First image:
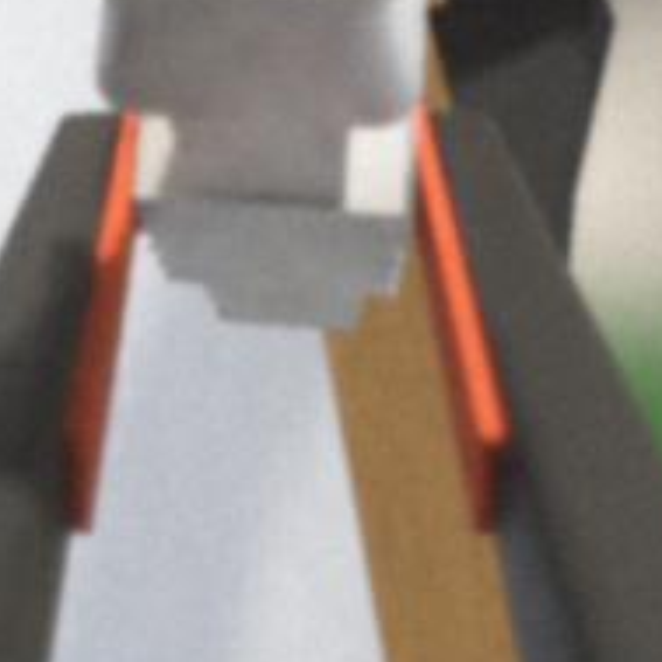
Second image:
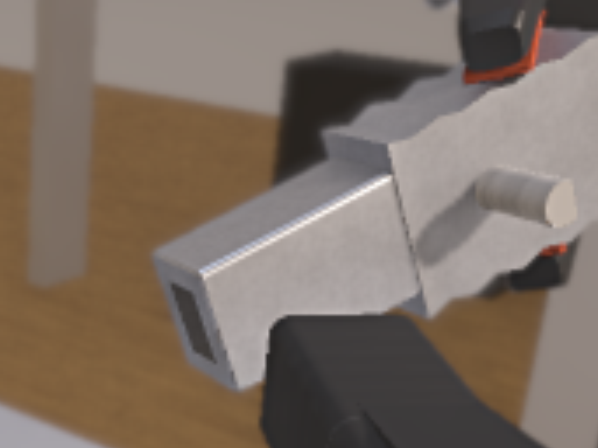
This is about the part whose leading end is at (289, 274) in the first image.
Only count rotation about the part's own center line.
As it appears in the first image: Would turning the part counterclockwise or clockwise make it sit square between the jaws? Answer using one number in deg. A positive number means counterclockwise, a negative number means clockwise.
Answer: +4.2
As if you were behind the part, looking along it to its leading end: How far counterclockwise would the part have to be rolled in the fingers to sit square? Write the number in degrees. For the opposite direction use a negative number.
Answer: +4.2
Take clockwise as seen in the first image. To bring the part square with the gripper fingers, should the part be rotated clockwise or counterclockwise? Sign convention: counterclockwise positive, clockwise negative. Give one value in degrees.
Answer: +4.2
